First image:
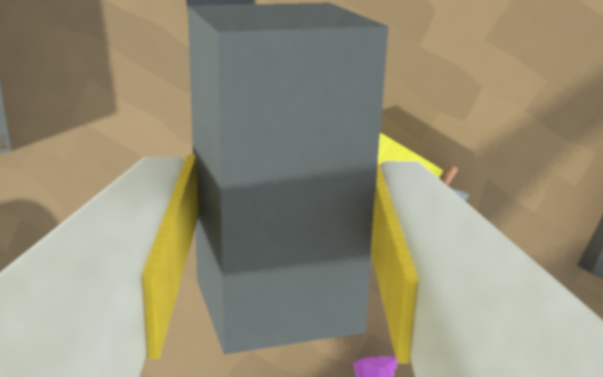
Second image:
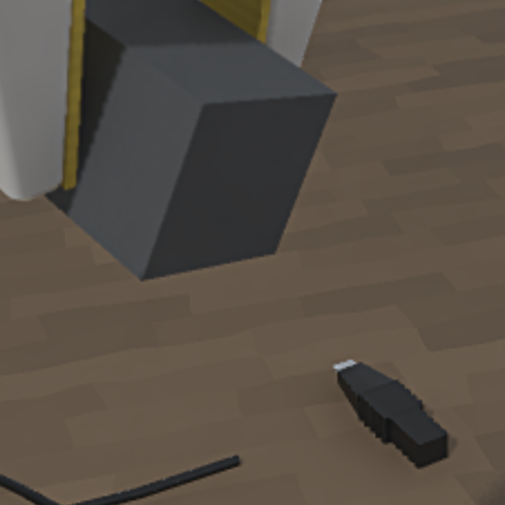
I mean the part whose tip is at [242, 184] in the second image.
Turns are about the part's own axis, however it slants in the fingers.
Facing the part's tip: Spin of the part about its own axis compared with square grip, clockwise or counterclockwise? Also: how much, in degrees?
Clockwise, 17 degrees
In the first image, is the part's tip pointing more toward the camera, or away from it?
Away
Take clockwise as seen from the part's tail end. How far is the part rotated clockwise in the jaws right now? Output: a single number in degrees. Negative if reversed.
-17
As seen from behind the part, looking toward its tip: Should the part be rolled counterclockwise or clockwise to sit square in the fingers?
Clockwise
